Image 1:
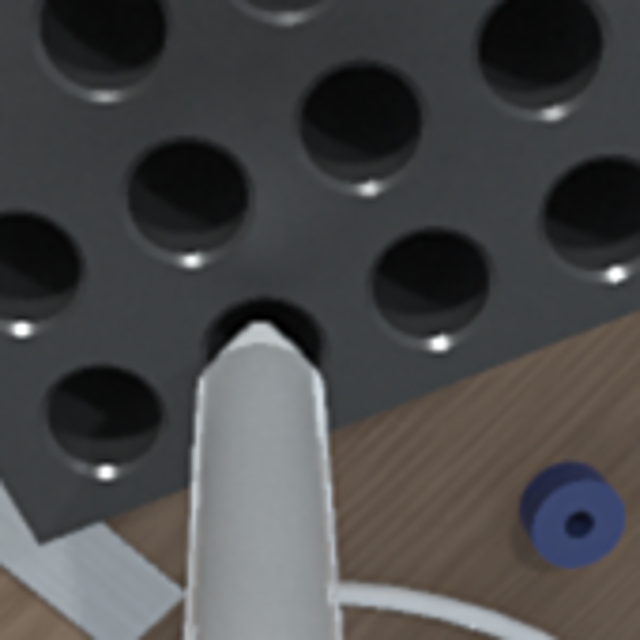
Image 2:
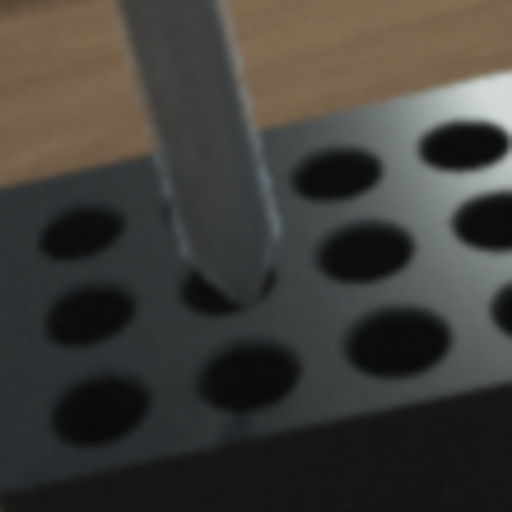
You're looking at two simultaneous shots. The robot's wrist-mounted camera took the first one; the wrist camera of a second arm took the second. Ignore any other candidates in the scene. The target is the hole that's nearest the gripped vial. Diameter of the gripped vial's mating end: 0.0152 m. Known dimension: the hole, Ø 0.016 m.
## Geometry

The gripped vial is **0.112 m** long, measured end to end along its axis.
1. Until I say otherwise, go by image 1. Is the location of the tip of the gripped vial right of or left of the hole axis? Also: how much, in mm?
Left, 0.7 mm
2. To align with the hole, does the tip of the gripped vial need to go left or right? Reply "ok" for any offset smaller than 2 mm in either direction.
ok
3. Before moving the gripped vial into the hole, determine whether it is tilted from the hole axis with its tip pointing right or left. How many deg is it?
Left, 0.6°
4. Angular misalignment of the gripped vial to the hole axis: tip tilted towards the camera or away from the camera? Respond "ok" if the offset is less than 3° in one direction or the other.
Towards
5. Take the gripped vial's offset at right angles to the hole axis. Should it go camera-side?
No.
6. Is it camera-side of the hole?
Yes.
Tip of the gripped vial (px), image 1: x=260, y=335
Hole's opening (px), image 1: x=264, y=356
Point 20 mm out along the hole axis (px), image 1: x=264, y=427
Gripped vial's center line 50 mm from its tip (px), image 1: x=262, y=603
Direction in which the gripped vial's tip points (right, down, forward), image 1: [-0.03, -0.52, 0.86]
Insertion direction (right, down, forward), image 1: [-0.02, -0.41, 0.91]
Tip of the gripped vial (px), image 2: x=246, y=297
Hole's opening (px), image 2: x=246, y=373
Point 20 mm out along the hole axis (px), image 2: x=226, y=277
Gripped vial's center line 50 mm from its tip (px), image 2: x=182, y=55
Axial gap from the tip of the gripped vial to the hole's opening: 9.5 mm
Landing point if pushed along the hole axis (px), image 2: x=255, y=341
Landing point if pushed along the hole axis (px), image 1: x=260, y=305
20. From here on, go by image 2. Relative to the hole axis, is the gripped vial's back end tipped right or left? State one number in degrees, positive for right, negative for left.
-2.3
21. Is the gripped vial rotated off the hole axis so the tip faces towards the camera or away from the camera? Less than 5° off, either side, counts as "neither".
Away
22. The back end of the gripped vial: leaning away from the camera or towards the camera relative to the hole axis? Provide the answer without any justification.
Towards
